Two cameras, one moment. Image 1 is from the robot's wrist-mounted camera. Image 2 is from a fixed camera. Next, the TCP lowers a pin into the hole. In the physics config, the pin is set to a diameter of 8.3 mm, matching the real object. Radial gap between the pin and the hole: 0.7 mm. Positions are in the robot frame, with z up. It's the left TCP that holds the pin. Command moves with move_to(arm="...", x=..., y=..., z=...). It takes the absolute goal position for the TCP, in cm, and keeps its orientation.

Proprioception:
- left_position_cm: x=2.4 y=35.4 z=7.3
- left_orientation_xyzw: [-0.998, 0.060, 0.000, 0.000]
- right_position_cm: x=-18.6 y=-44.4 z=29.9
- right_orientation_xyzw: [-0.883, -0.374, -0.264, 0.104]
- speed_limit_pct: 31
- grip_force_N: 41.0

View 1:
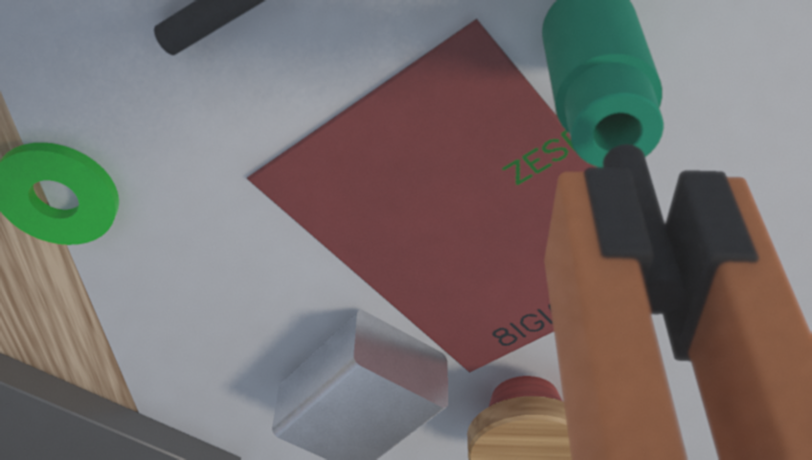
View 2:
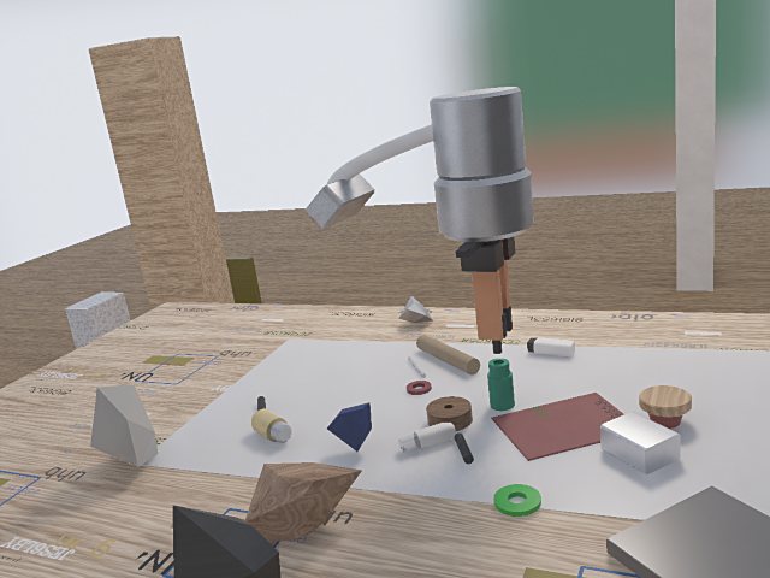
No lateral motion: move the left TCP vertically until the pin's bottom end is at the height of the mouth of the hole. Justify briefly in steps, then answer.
Now at x=2.4 y=35.4 z=7.3
Move by x=0.0 y=0.0 z=-1.0
x: 2.4 + 0.0 = 2.4
y: 35.4 + 0.0 = 35.4
z: 7.3 - 1.0 = 6.3
So: move_to(arm="left", x=2.4, y=35.4, z=6.3)
